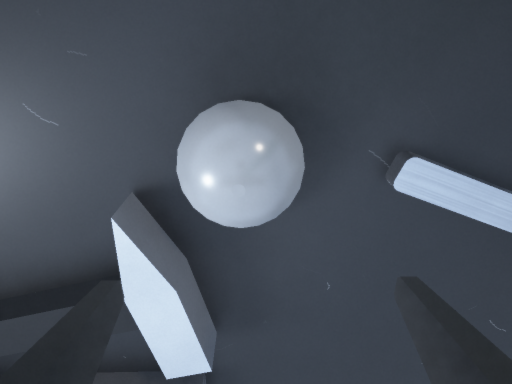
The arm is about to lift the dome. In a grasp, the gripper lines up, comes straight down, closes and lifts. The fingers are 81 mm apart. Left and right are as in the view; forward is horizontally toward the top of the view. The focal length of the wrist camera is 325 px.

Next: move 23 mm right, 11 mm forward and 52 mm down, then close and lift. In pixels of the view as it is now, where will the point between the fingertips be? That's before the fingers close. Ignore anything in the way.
[311, 183]

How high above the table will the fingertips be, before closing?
22 mm

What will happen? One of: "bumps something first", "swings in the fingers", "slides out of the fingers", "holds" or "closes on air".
bumps something first
